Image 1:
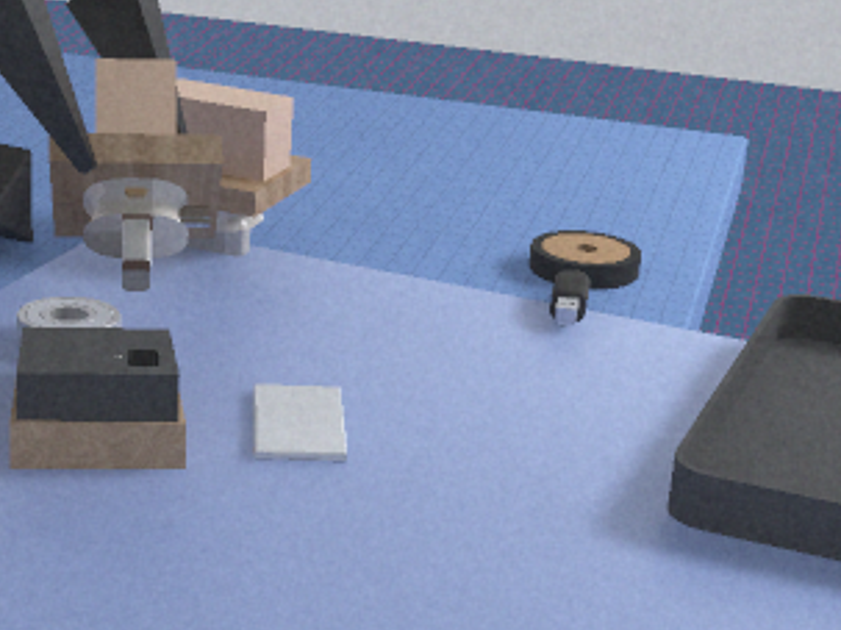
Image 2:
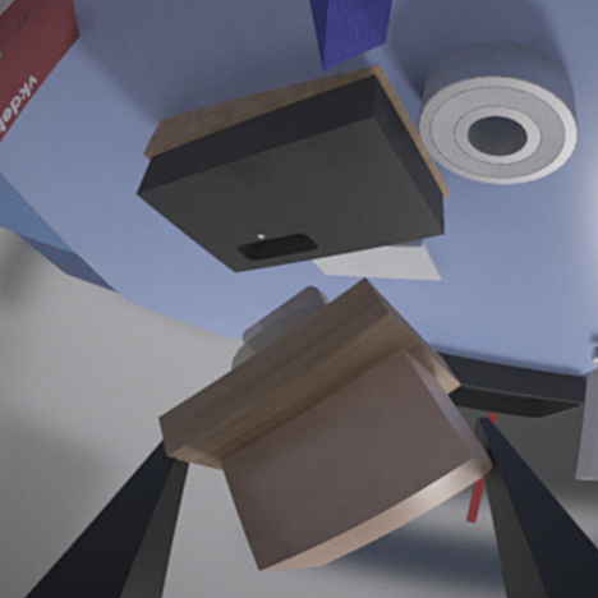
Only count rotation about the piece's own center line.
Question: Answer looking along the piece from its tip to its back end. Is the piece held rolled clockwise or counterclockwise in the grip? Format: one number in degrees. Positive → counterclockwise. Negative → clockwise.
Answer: -30

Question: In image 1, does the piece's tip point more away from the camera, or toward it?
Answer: toward
